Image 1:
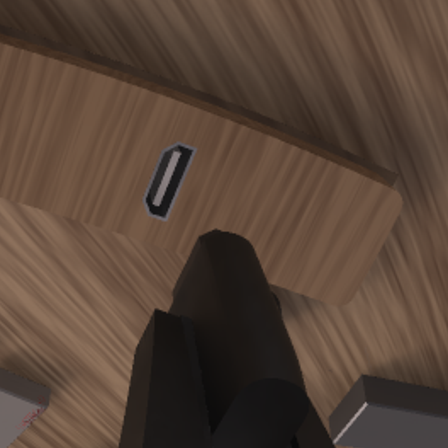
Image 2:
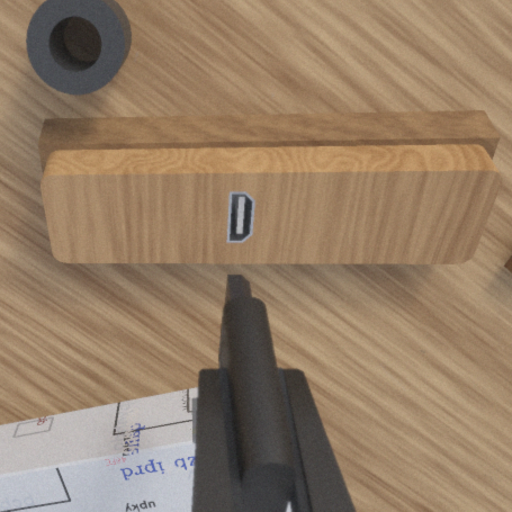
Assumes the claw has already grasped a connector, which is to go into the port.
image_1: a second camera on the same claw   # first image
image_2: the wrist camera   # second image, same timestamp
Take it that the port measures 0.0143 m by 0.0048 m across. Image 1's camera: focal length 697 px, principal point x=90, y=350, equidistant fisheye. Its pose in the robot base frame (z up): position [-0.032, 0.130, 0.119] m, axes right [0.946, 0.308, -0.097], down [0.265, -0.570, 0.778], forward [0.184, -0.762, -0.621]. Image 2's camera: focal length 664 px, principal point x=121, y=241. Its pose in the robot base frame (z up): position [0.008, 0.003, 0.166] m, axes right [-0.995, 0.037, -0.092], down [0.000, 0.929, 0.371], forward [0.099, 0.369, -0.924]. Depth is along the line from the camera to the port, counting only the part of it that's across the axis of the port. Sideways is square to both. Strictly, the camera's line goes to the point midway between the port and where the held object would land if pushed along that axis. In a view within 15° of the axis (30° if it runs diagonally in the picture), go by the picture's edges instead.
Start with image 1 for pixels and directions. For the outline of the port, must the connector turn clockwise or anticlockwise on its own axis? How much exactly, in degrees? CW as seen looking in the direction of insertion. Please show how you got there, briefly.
Across its tip, its midline runs from x=184, y=263 to x=211, y=274
Matched to the port, that would run from x=184, y=264 to x=212, y=273
So it's rolled about 2° clockwise
Answer: Anticlockwise, 2°
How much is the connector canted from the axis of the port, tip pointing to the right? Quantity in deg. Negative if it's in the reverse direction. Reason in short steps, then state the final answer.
Tip at x=198, y=268
30 mm back along its center line: x=224, y=384
If it were straight, that would be at x=235, y=387
The difference has a component of 10.3 px to the left
At about 8.76 px/mm, that's 10.3 / 8.76 = 1.2 mm
Its tail end leans asin(1.2 / 30) = 2° that way, so its tip points to the right
Answer: 2
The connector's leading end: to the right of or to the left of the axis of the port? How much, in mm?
Right, 0.4 mm
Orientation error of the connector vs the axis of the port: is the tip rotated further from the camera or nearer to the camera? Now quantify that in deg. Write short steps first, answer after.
If it were straight, the connector would be seen about 28° from end-on
It's seen about 26° from end-on
Its tail end leans 28 - 26 = 2° nearer to the camera, so its tip points further from the camera
Answer: Further, 2°
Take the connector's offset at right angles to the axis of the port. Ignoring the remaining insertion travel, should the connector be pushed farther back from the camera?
No.
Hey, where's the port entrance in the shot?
x=166, y=180
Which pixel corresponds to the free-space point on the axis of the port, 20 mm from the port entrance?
x=180, y=221
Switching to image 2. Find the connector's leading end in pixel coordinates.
x=236, y=298
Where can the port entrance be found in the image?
x=240, y=217
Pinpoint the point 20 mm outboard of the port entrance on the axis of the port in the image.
x=246, y=276
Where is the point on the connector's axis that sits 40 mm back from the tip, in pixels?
x=262, y=482
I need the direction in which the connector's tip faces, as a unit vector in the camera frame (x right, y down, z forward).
[0.03, -0.65, 0.76]
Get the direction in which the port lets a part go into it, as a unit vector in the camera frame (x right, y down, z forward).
[0.07, -0.66, 0.75]
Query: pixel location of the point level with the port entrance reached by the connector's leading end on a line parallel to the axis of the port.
x=229, y=208
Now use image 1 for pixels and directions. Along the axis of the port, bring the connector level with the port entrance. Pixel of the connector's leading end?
x=175, y=199
